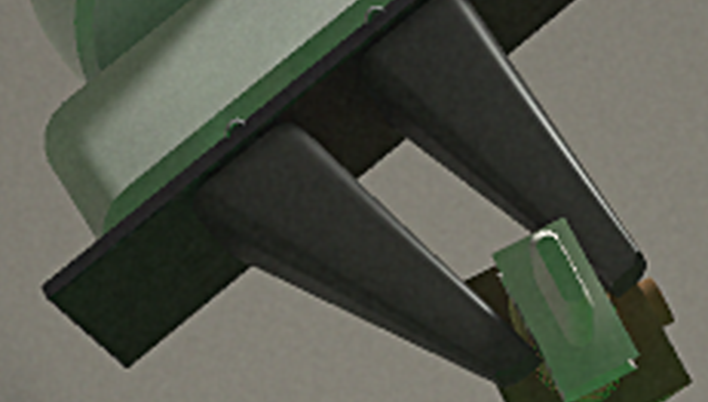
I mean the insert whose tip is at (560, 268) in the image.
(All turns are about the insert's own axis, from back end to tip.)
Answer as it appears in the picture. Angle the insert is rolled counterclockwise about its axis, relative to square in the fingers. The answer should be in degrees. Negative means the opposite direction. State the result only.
-14
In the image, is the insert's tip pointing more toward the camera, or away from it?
Toward
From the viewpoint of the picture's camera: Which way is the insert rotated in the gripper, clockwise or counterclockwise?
Clockwise
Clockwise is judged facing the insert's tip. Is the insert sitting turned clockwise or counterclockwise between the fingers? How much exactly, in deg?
Clockwise, 14 degrees
